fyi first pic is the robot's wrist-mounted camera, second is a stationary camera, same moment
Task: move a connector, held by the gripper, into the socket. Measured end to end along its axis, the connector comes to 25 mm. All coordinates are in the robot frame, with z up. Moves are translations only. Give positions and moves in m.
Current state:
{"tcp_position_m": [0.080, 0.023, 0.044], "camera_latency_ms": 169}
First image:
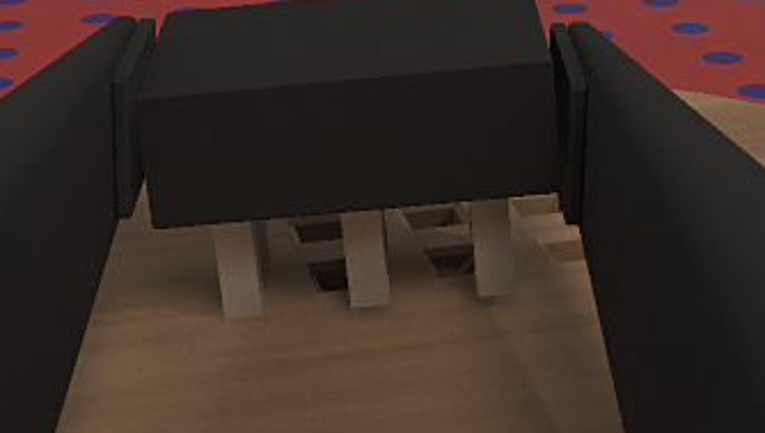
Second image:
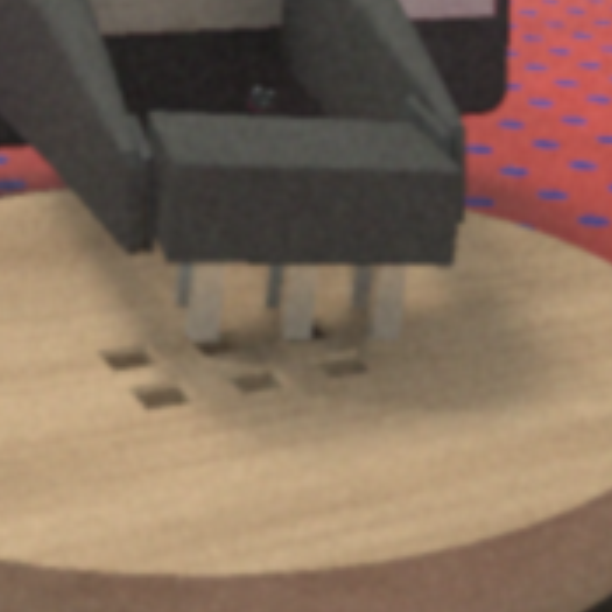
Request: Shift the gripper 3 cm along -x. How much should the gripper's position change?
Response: [-0.030, 0.000, 0.000]
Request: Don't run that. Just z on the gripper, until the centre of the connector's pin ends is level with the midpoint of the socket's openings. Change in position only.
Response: [0.000, 0.000, -0.001]
